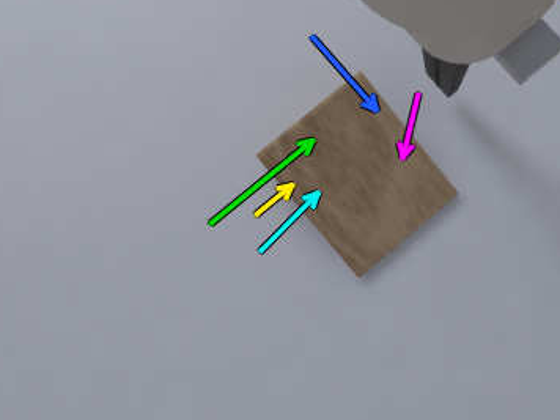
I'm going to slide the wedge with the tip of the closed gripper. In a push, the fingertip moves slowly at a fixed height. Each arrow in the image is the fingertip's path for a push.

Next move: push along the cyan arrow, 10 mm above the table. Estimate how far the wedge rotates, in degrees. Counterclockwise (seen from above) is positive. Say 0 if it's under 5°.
0
